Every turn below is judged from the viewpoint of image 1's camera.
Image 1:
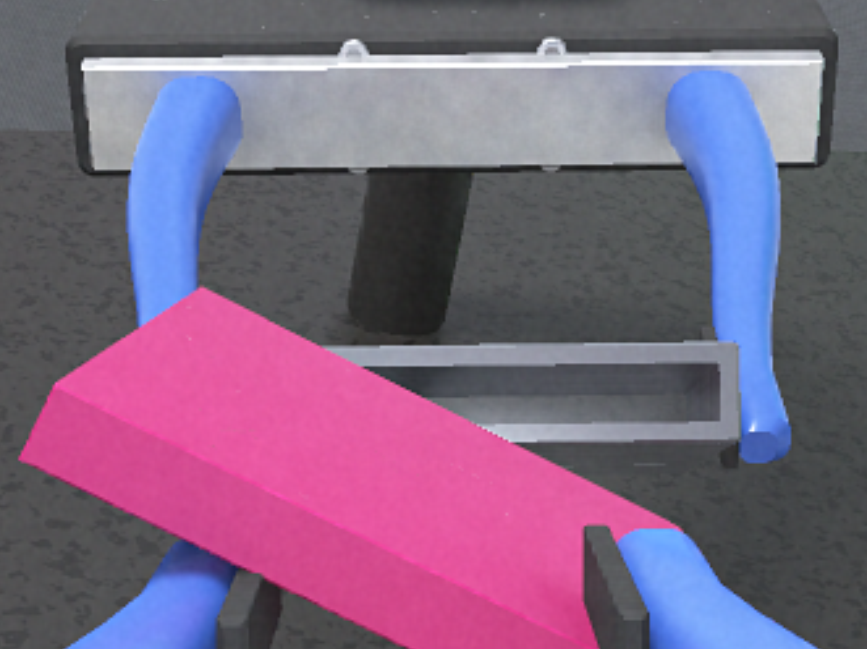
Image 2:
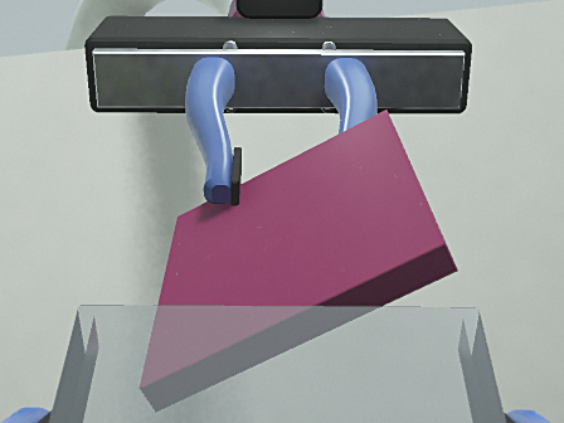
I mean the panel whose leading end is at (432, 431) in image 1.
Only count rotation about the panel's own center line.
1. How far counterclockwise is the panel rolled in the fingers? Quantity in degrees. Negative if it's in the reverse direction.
-28
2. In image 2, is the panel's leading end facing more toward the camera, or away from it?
Toward
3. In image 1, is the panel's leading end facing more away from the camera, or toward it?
Away
